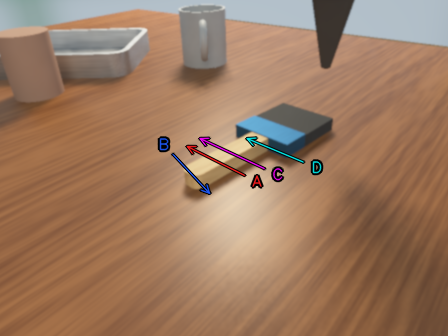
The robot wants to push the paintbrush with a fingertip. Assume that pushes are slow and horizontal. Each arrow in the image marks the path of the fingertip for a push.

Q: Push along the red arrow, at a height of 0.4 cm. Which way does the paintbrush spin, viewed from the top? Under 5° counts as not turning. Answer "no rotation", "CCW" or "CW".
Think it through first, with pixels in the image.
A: The push goes from (244, 175) to (187, 146).
In the image, it goes mostly left.
The center of mass is at (267, 136).
The push's line passes below the center of mass.
Pushing left, below the center of mass, turns it clockwise.
Answer: CW
